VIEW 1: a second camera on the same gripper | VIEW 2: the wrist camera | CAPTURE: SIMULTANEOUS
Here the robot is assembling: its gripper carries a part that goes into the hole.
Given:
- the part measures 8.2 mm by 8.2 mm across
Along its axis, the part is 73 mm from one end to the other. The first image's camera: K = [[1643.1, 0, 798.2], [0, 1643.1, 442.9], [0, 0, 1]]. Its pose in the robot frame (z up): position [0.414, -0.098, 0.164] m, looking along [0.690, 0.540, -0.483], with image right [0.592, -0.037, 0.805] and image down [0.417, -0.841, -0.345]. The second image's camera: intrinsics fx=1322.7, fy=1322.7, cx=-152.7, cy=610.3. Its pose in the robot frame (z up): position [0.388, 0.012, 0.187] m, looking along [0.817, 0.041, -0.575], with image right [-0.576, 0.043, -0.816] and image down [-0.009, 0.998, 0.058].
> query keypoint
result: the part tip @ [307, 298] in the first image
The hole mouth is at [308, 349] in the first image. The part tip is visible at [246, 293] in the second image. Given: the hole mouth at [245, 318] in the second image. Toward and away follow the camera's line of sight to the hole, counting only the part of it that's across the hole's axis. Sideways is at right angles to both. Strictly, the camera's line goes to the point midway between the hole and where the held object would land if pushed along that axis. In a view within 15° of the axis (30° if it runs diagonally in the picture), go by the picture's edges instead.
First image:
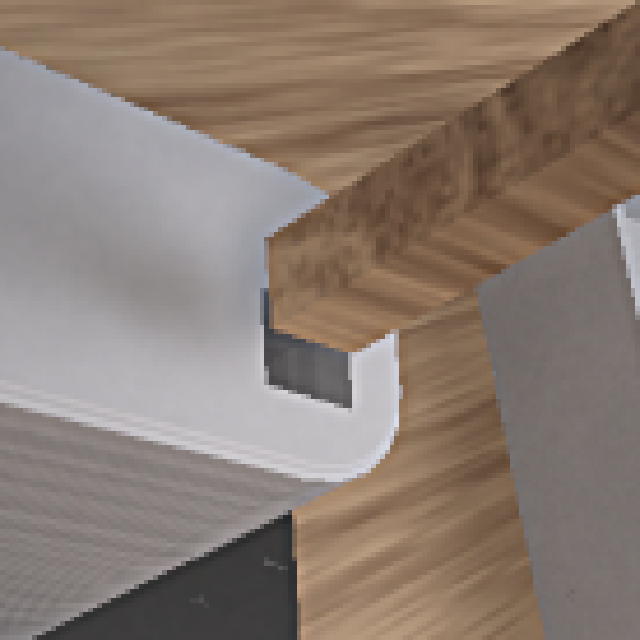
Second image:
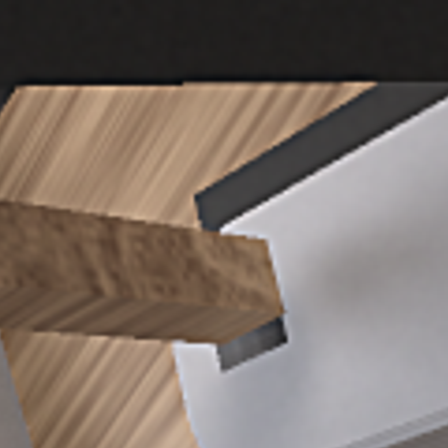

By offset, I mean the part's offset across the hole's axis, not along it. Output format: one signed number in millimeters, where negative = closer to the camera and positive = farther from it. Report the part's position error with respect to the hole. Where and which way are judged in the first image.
-4.4
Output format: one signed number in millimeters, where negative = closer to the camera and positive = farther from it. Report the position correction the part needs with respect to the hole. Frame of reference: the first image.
4.4
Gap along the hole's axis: 6.9 mm
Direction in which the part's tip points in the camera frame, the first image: [-0.80, 0.35, 0.48]
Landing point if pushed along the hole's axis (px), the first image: [253, 330]
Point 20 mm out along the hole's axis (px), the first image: [471, 257]
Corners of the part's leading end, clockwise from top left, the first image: [262, 240], [342, 269], [351, 355], [270, 330]
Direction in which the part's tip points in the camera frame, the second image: [0.81, -0.07, 0.58]
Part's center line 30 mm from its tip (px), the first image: [579, 136]
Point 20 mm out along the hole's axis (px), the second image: [120, 305]
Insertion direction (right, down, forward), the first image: [-0.80, 0.34, 0.48]
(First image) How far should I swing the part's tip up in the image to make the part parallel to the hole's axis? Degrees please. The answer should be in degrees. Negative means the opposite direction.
0.4
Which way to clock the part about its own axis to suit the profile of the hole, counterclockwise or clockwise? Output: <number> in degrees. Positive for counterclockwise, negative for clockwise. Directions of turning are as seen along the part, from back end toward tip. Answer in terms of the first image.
-1.2
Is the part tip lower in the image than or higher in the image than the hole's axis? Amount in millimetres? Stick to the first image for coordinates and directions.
Higher, 3.6 mm
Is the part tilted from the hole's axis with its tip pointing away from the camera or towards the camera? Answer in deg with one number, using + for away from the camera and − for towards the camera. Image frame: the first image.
-0.3
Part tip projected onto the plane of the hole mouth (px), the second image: [287, 298]
